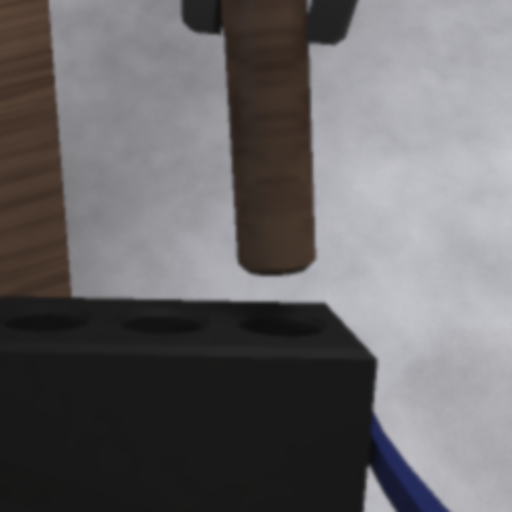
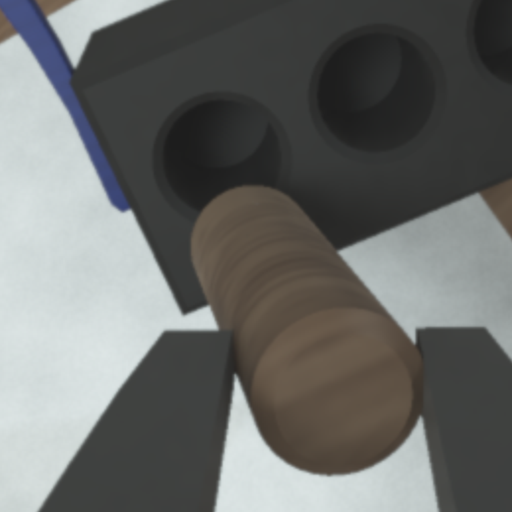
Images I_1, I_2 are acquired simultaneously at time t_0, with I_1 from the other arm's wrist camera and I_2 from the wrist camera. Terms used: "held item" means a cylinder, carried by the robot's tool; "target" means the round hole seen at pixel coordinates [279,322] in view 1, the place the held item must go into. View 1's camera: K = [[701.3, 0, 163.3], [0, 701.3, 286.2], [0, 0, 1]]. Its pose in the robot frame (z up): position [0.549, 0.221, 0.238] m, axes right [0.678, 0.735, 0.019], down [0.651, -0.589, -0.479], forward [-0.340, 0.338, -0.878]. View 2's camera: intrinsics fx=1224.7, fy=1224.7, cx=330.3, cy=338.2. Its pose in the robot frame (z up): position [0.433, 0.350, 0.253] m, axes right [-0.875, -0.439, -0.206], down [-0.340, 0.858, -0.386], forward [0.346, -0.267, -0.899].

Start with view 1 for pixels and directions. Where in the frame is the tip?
[276, 269]
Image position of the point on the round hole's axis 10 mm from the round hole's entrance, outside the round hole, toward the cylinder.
[281, 277]
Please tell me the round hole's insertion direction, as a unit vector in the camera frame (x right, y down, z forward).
[-0.02, 0.98, 0.22]
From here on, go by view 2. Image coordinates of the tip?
[250, 242]
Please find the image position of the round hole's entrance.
[222, 161]
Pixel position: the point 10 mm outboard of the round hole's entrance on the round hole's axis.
[225, 178]
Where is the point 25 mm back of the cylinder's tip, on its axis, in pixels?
[278, 289]
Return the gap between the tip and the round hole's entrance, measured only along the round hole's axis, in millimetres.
9.7
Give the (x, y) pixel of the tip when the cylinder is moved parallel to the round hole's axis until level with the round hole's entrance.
[246, 223]
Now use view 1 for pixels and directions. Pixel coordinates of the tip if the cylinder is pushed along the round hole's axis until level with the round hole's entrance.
[274, 310]
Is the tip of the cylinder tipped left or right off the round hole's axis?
right
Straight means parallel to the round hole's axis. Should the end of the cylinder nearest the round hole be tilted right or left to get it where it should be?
left
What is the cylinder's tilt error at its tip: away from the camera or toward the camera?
The tip is off by 2° away from the camera.
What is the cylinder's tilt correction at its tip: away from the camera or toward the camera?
The tip needs 2° toward the camera.
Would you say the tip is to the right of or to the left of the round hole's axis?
left
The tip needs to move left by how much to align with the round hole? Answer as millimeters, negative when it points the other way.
-1.2
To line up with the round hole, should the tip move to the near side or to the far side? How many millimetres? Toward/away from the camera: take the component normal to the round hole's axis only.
10.2 mm to the near side
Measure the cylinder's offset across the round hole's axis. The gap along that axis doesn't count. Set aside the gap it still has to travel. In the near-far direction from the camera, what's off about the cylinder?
It's too far from the camera.
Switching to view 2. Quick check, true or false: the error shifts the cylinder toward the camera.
False
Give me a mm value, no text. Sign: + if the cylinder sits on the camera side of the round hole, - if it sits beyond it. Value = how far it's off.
-10.1
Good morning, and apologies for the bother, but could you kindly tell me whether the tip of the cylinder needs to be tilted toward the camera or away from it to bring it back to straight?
Toward
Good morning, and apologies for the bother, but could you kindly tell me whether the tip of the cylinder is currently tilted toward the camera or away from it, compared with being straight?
Away
